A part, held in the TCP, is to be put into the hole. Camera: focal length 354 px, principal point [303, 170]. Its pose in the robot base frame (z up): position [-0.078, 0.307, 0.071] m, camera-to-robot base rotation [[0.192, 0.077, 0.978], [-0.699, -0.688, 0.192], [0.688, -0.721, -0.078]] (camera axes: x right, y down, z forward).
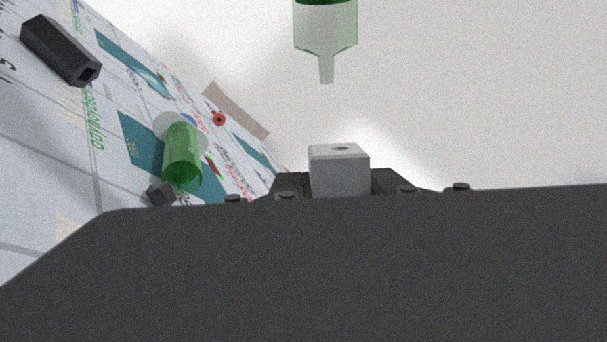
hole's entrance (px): [339, 148]
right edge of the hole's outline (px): [348, 148]
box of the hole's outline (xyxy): [330, 146, 348, 150]
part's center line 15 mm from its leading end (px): [325, 33]
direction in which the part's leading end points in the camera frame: [0.05, 0.97, 0.26]
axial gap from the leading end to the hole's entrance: 21 mm
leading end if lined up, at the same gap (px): [338, 83]
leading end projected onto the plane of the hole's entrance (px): [328, 149]
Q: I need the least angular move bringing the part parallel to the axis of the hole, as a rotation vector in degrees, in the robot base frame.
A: [0, 0, 0]
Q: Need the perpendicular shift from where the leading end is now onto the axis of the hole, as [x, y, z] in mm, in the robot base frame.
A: [1.7, -2.2, 2.9]
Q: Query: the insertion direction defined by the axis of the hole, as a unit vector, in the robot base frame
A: [0.34, -0.65, -0.69]
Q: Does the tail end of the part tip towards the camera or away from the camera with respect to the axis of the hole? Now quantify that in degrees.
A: 0 deg
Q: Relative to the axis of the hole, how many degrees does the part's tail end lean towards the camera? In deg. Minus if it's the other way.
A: 0
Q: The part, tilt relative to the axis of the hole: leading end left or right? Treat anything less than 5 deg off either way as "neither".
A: neither
